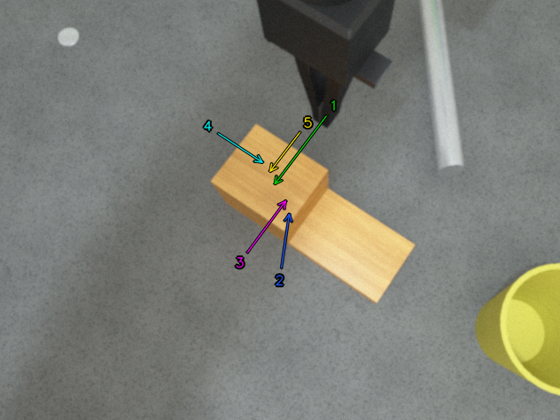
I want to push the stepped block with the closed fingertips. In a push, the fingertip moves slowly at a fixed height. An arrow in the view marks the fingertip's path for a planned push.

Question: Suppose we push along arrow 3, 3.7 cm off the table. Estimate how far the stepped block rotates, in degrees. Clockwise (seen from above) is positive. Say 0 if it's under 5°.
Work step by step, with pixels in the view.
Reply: The push goes from (247, 252) to (285, 201).
In the view, it goes mostly up.
The center of mass is at (291, 201). Projected to the push's height, it's at (290, 194).
The push's line passes through the center of mass.
Pushing up, through the center of mass, slides it with almost no turn.
Answer: 0
